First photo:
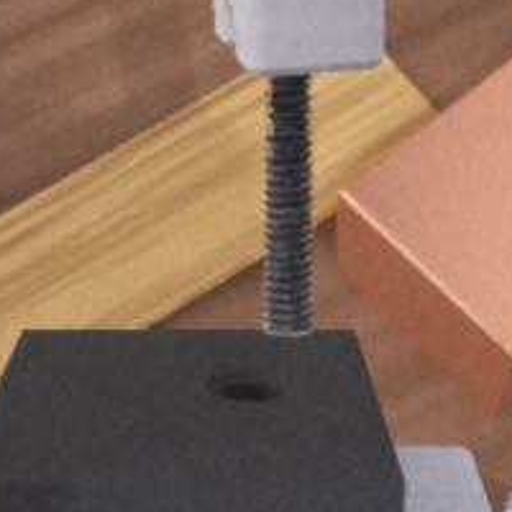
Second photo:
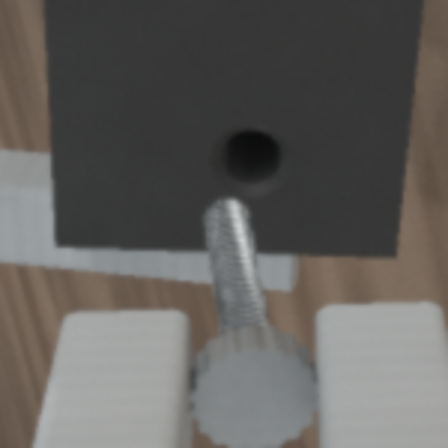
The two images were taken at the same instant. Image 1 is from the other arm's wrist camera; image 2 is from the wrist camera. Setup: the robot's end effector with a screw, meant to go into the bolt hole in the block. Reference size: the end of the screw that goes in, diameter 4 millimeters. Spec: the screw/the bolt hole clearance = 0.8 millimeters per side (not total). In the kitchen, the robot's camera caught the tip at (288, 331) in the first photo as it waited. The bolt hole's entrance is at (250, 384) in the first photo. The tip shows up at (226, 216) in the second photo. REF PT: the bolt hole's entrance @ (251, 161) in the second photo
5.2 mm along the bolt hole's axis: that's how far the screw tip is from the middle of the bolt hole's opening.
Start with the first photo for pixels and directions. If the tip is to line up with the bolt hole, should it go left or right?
left

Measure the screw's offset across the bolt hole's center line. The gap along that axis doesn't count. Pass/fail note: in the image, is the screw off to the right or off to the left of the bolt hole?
Off to the right

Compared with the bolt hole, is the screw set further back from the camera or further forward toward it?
Further forward

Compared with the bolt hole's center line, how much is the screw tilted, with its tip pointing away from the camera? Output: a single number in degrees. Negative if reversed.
-6
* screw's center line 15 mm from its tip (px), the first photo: (289, 133)
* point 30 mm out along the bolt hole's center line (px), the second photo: (250, 358)
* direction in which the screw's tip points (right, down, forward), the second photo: [-0.10, -0.53, 0.84]
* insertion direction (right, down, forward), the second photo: [-0.01, -0.54, 0.84]
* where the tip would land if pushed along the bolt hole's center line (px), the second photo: (227, 187)
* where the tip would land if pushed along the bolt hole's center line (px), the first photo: (286, 394)

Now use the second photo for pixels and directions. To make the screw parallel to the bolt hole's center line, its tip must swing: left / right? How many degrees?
right, 6 deg

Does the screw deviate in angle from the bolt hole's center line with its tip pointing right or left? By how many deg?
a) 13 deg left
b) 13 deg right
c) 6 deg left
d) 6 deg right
c
